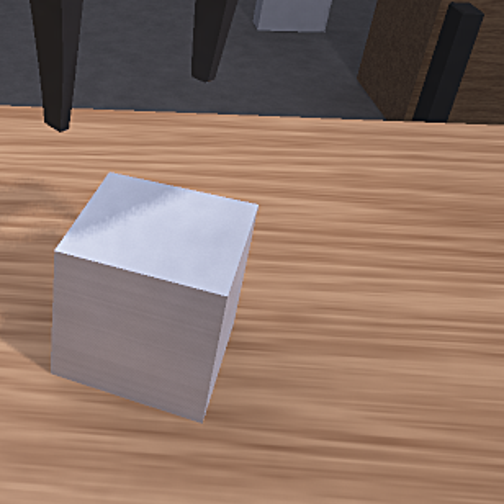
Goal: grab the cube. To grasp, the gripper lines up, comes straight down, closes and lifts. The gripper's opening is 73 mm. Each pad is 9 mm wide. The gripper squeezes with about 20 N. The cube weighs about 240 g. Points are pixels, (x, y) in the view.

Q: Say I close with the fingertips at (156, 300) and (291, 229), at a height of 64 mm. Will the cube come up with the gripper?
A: No.
